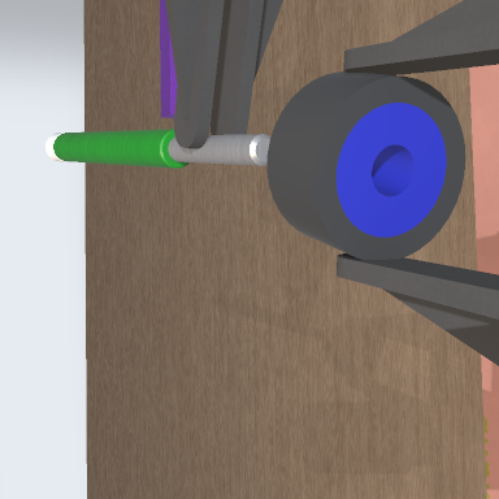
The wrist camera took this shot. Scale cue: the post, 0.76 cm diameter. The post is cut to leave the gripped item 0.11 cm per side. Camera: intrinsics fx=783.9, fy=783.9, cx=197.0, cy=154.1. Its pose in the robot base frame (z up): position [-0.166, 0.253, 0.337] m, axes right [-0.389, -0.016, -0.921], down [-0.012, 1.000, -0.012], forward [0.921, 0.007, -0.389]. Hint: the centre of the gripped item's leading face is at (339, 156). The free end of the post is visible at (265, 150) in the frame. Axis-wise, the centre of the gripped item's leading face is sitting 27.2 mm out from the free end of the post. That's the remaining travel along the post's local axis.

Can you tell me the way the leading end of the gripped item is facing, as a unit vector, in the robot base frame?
[0.99, -0.14, 0.04]
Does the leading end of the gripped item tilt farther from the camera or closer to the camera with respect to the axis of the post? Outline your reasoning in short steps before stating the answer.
If it were straight, the gripped item would be seen about 38° from end-on
It's seen about 36° from end-on
Its rear end leans 38 - 36 = 2° closer to the camera, so its leading end points farther from the camera
Answer: farther
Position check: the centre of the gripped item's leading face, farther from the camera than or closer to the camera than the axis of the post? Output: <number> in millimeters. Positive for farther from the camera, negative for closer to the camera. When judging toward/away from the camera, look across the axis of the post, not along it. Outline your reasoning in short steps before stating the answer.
Leading end at (339, 156), post at (265, 150)
Gap along the axis ≈ 27.2 mm
Pushed straight on, it lands at (267, 154)
Its miss has a component of 2.1 px farther from the camera
Scale that way ≈ 3.54 px/mm
Offset = 2.1 / 3.54 = 0.6 mm
Answer: 0.6
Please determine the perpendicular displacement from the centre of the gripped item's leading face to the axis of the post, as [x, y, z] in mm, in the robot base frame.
[-0.1, -1.2, 0.6]
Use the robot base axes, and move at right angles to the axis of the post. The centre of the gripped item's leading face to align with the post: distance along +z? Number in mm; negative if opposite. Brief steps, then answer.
Move down in the image ≈ -1.2 mm, along [0.00, 1.00, 0.00]
Move farther from the camera ≈ -0.6 mm, along [0.09, 0.00, -1.00]
z: -1.2 × 0.0 + -0.6 × -1.0 = 0.6 mm
Answer: 0.6
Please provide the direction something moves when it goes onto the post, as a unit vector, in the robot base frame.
[1.00, 0.00, 0.09]
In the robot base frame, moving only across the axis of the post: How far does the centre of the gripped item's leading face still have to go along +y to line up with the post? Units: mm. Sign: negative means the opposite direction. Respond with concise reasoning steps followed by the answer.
Move down in the image ≈ -1.2 mm, along [0.00, 1.00, 0.00]
Move farther from the camera ≈ -0.6 mm, along [0.09, 0.00, -1.00]
y: -1.2 × 1.0 + -0.6 × 0.0 = -1.2 mm
Answer: -1.2
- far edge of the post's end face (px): (275, 150)
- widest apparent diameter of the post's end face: 23 px
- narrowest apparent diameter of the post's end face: 19 px
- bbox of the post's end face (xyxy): [255, 138, 275, 161]
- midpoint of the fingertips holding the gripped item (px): (354, 163)
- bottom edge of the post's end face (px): (265, 161)
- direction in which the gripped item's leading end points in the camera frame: [-0.42, -0.15, 0.90]
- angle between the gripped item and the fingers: 8 deg
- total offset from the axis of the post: 1.3 mm
